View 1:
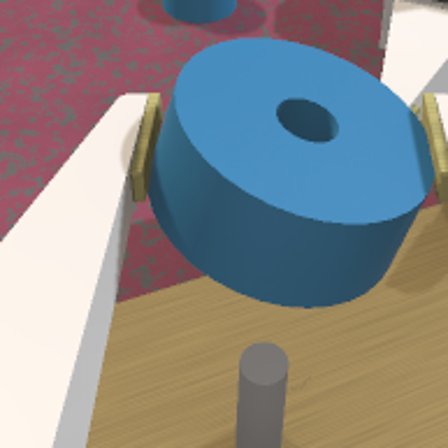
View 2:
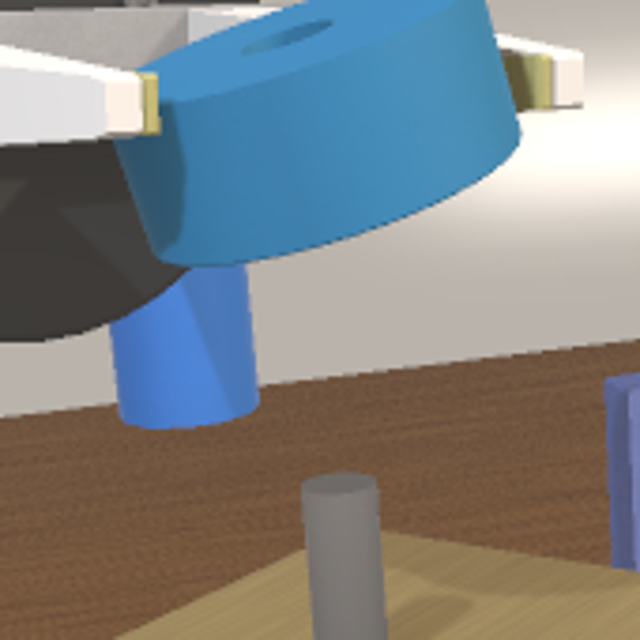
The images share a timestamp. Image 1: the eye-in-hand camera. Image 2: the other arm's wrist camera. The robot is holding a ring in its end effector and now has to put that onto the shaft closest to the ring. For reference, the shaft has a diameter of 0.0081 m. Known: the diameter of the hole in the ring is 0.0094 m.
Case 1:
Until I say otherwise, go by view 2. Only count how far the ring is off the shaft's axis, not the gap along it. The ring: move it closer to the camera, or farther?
Farther
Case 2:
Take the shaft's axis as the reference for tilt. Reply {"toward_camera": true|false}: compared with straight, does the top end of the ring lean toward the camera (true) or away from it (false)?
{"toward_camera": true}
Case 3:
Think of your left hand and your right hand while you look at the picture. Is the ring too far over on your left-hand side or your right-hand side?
It's too far over on the right-hand side.
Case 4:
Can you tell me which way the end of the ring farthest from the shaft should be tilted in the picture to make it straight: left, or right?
Right
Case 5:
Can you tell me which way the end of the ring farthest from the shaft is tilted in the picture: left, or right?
Left
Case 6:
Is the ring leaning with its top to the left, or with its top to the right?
Top to the left
